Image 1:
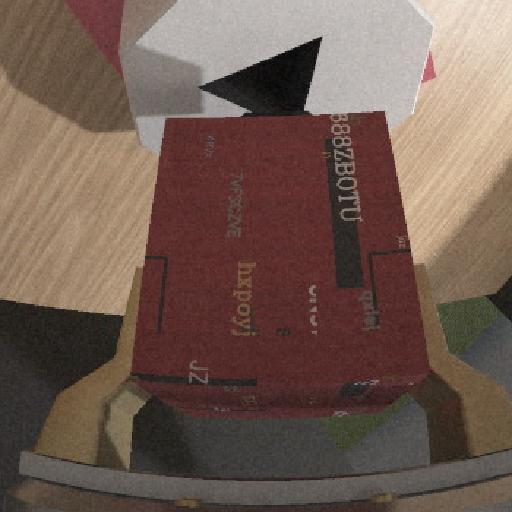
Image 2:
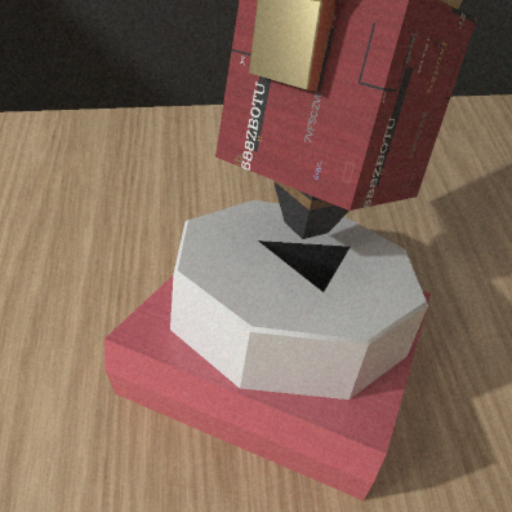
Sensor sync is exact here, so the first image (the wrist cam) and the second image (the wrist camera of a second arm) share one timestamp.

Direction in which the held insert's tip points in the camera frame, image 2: [-0.20, 0.87, 0.46]
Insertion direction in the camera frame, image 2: [-0.15, 0.78, 0.61]

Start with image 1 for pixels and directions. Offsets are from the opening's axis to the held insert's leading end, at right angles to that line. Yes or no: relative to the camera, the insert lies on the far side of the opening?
Yes

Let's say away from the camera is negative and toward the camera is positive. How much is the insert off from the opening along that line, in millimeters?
-5.5 mm

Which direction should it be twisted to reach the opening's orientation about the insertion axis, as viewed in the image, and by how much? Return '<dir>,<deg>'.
counterclockwise,19
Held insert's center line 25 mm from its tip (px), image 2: (320, 167)
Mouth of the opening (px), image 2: (310, 258)
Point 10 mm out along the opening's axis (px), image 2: (315, 236)
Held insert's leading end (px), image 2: (305, 231)

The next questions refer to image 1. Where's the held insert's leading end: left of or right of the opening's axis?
Left

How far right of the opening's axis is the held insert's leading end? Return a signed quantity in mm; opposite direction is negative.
-1.5
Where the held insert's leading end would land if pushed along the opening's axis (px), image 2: (300, 251)
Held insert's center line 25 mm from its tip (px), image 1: (278, 195)
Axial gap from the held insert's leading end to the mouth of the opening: 9.0 mm
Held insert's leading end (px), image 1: (276, 122)
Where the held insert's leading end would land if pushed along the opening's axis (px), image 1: (271, 101)

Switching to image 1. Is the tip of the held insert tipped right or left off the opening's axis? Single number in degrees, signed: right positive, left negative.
10
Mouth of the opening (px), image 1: (273, 87)
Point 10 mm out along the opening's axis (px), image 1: (279, 111)

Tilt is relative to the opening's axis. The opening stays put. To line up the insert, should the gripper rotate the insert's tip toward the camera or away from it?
Rotate the tip 3° away from the camera.

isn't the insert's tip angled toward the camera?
yes

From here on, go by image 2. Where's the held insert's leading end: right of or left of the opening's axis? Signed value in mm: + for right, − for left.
-4.4

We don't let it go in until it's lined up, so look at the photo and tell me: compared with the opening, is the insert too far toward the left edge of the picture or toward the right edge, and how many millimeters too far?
Toward the left edge, 4.4 mm
